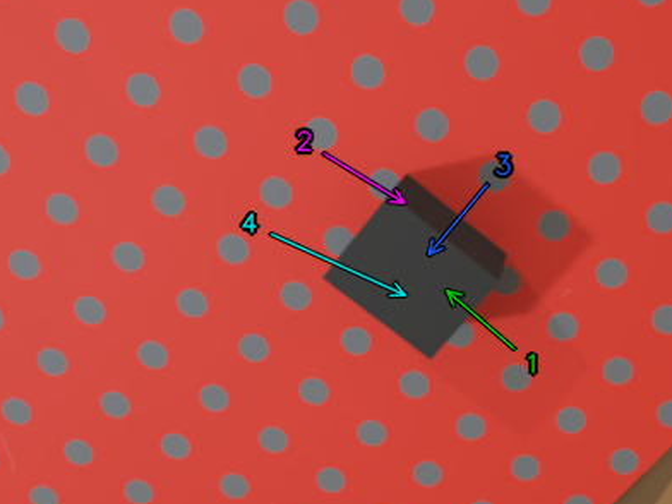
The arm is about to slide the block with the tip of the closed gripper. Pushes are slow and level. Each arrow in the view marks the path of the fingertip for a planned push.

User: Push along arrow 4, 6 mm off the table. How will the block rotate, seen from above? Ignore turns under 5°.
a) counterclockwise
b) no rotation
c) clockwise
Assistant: a
